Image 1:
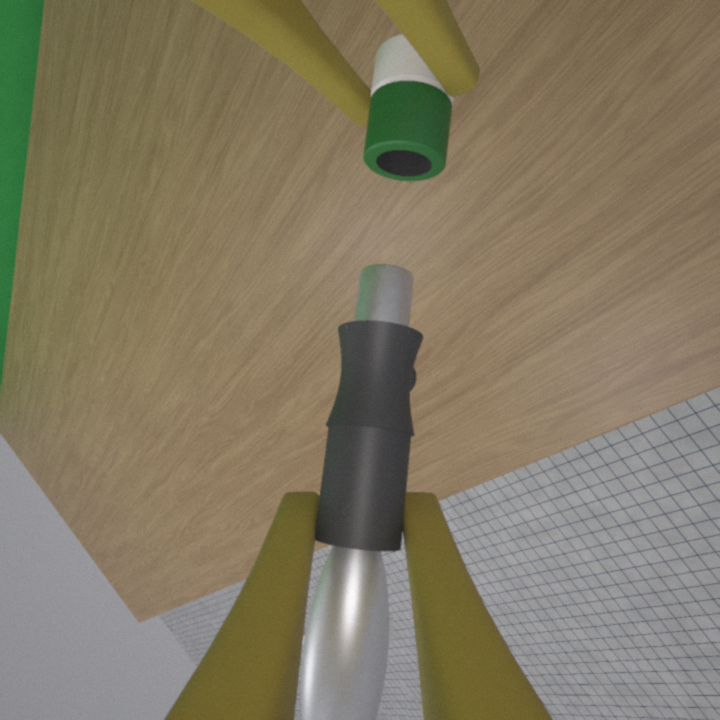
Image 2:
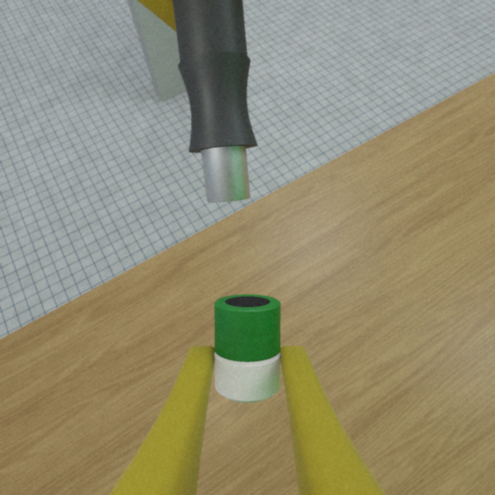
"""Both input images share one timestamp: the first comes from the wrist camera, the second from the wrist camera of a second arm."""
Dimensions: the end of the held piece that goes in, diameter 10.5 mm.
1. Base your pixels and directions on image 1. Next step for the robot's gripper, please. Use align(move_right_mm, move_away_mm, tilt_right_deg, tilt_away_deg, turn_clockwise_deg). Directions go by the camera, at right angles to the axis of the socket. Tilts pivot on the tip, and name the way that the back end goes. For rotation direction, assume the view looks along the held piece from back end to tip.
align(0.7, 8.1, -1, 8, 0)
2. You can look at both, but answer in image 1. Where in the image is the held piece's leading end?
(386, 274)
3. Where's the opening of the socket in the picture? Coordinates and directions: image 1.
(403, 163)
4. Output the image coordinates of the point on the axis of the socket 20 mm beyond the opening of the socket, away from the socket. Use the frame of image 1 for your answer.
(392, 255)
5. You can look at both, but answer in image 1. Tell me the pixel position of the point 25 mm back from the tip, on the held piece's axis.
(372, 402)
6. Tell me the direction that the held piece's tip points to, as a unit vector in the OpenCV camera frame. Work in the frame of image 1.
[0.11, -0.97, 0.22]
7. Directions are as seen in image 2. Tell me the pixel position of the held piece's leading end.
(228, 200)
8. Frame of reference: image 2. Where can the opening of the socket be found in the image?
(247, 301)
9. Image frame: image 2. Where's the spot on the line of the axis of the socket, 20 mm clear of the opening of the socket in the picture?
(247, 225)
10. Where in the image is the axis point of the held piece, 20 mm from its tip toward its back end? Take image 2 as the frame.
(219, 112)
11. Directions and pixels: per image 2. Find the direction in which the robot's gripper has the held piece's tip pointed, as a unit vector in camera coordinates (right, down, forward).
[0.10, 0.98, 0.20]
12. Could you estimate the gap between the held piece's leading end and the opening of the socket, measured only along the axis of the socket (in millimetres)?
26.3
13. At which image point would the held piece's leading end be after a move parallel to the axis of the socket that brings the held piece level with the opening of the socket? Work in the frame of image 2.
(229, 308)
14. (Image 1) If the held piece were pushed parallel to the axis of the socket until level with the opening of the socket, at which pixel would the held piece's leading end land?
(402, 144)
